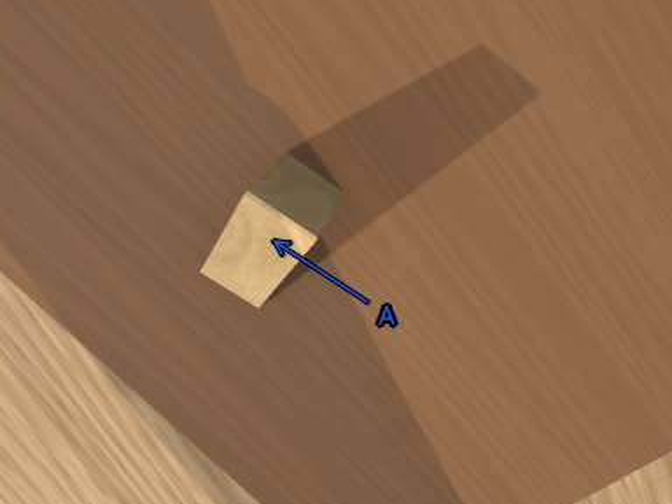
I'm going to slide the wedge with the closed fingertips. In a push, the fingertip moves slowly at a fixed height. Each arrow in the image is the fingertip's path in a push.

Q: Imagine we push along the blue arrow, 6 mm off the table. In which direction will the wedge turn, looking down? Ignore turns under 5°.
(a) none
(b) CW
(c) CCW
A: b
